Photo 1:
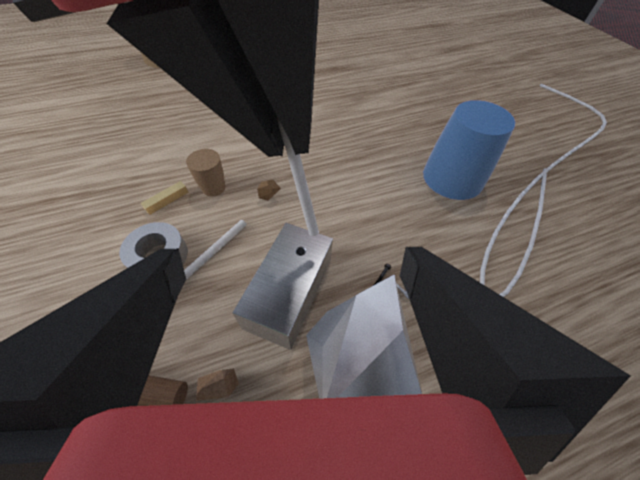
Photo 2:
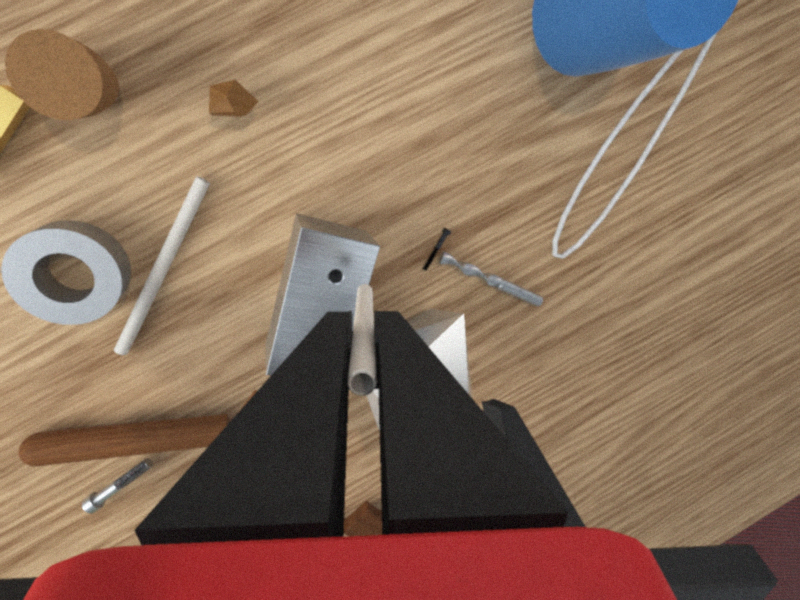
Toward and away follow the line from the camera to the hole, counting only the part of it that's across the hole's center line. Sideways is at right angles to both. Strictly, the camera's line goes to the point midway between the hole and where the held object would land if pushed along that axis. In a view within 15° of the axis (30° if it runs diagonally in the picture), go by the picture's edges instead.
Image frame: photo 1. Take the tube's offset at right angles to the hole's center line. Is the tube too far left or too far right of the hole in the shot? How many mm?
Right, 8.7 mm

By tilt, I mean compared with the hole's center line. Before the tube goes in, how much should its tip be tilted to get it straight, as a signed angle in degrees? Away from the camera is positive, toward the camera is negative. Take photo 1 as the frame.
+10.8°

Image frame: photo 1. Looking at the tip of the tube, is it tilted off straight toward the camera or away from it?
Toward

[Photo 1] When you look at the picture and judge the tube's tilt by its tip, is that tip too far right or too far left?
The tip is too far right.

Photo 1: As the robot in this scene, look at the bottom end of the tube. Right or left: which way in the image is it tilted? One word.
right
